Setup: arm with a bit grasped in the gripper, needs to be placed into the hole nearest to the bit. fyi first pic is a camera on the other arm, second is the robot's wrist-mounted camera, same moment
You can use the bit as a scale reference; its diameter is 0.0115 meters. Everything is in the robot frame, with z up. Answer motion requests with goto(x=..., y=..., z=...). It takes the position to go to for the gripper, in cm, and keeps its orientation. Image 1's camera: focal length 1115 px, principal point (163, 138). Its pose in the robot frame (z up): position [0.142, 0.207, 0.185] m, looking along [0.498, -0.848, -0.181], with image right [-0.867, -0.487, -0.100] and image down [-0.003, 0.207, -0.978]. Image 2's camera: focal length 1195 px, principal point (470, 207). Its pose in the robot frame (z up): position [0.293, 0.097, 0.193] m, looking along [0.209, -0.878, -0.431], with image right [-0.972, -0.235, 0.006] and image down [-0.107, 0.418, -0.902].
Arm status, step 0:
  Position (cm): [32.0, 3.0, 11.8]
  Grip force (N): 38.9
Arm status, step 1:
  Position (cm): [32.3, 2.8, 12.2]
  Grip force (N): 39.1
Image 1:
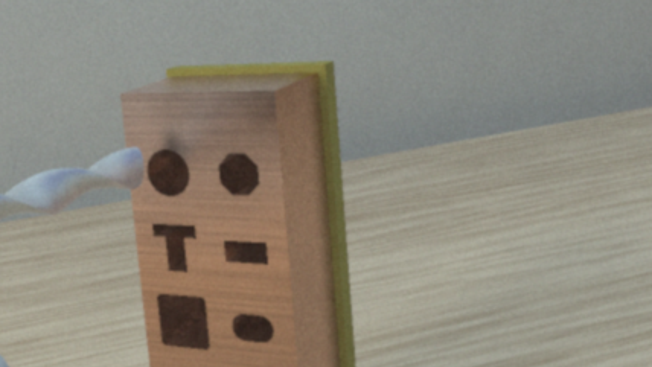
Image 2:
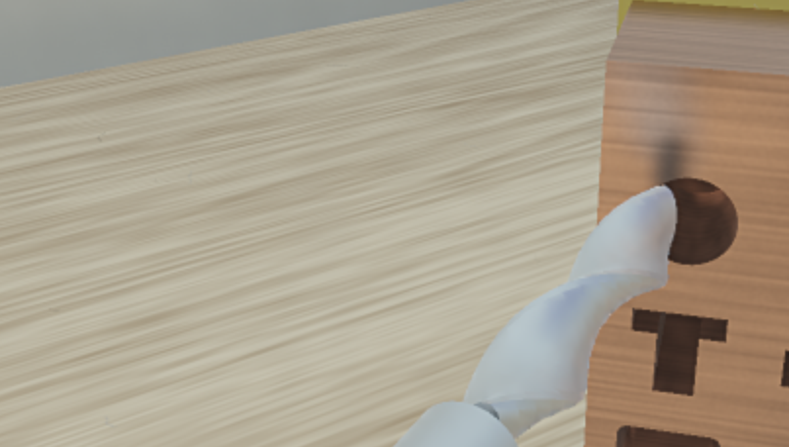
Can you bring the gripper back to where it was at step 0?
goto(x=32.0, y=3.0, z=11.8)
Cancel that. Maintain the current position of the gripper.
goto(x=32.3, y=2.8, z=12.2)
